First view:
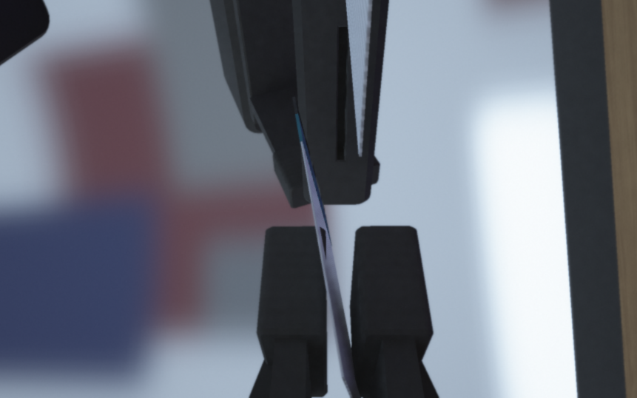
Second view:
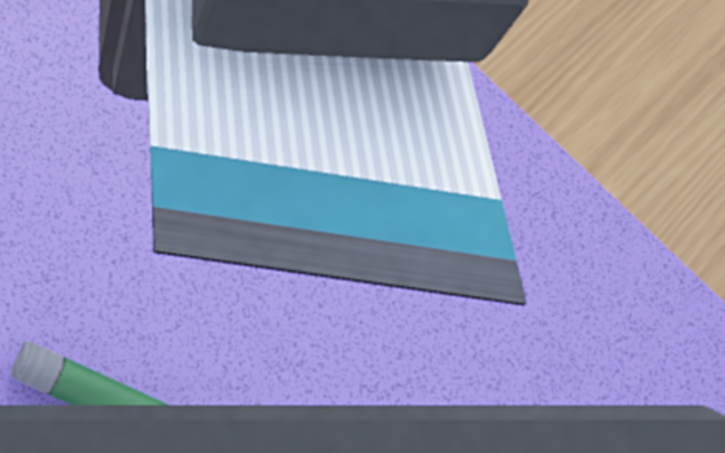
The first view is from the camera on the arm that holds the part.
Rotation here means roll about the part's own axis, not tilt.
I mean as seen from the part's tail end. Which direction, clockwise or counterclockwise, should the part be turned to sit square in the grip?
clockwise
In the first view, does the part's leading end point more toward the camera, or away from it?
away
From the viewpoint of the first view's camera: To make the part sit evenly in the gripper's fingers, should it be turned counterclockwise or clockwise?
clockwise
